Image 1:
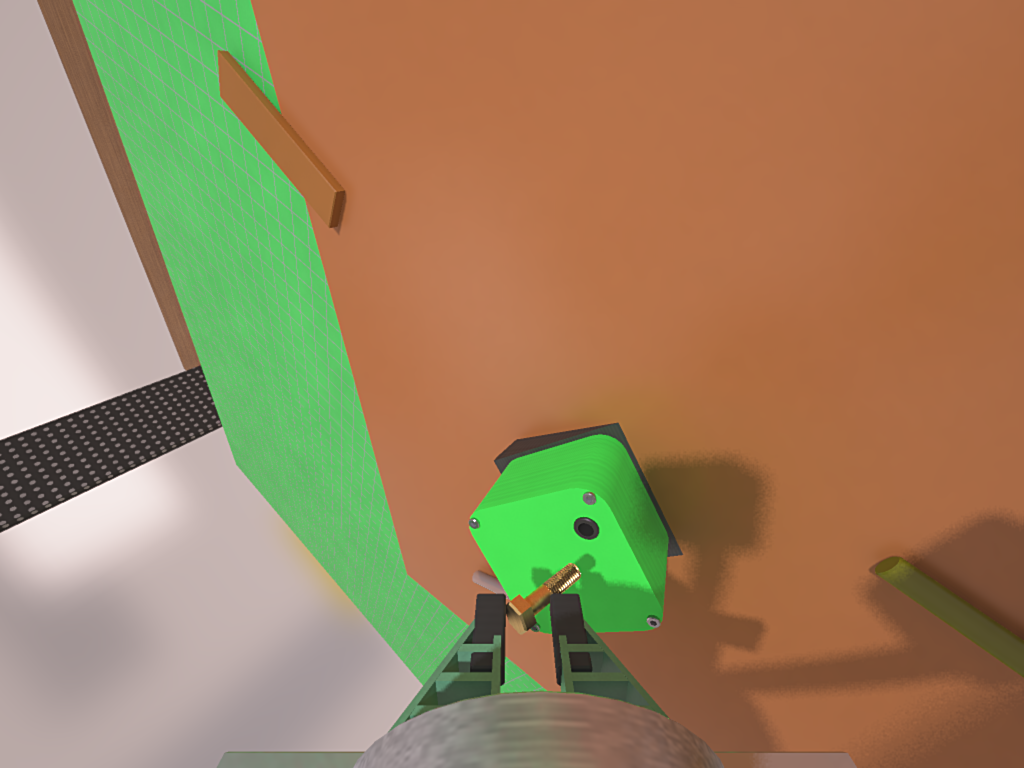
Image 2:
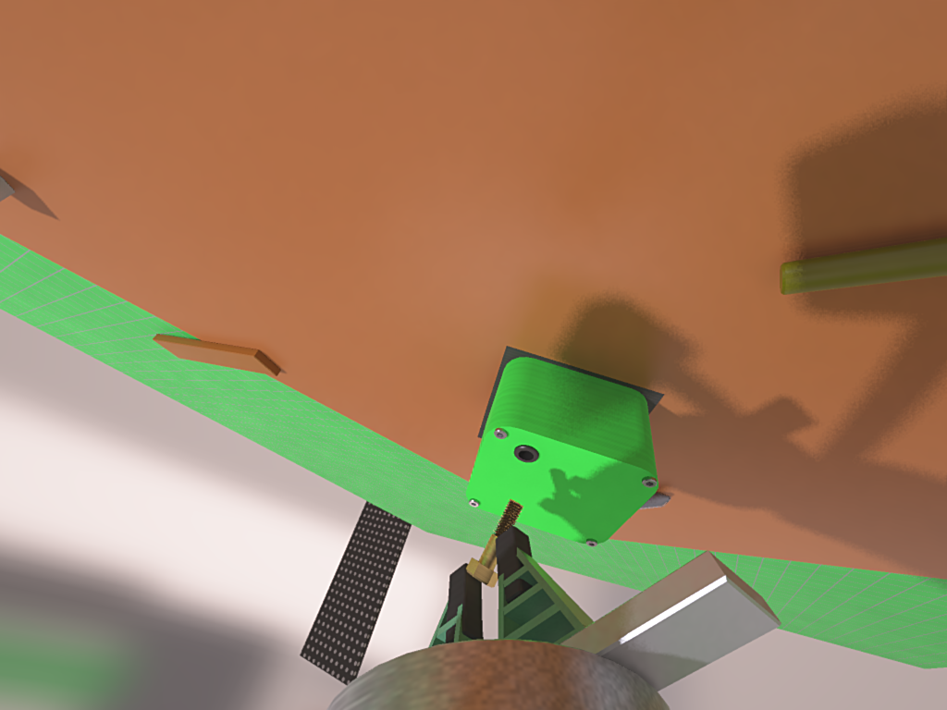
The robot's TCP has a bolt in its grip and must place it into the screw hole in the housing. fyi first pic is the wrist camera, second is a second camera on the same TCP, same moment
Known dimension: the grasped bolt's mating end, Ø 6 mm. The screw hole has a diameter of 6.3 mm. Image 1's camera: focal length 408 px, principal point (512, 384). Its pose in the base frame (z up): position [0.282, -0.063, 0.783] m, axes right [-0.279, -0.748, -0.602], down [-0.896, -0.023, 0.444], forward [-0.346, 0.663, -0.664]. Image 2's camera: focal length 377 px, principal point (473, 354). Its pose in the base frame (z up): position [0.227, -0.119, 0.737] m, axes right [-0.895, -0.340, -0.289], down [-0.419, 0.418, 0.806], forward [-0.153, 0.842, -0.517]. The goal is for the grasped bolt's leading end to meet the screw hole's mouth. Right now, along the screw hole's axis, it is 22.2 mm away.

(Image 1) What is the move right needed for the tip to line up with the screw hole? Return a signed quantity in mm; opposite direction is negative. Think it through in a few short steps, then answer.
Tip at (574, 570), screw hole at (585, 529)
Gap along the axis ≈ 22.2 mm
Pushed straight in, it lands at (588, 527)
Its miss has a component of 2.1 px right
Scale that way ≈ 2.67 px/mm
Offset = 2.1 / 2.67 = 0.8 mm
Answer: -0.8
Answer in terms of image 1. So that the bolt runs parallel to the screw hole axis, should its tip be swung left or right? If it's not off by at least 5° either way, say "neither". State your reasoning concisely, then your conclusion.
Tip at (574, 570)
20 mm back along its center line: (532, 604)
If it were straight, that would be at (558, 620)
The difference has a component of 30.4 px left
At about 3.38 px/mm, that's 30.4 / 3.38 = 9.0 mm
Its tail end leans asin(9.0 / 20) = 27° that way, so its tip points right
Answer: Left
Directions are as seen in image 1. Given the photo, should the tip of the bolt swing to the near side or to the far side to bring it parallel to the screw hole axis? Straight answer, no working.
Far side
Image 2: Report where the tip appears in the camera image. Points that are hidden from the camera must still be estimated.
(516, 502)
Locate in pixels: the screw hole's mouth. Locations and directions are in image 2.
(526, 455)
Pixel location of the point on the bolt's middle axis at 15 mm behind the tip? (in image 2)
(496, 543)
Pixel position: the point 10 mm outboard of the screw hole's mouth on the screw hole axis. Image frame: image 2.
(522, 476)
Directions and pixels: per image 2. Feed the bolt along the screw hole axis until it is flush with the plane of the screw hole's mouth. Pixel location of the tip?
(525, 452)
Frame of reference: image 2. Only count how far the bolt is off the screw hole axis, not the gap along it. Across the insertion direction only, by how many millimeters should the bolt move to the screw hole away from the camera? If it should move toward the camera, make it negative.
+1.7 mm
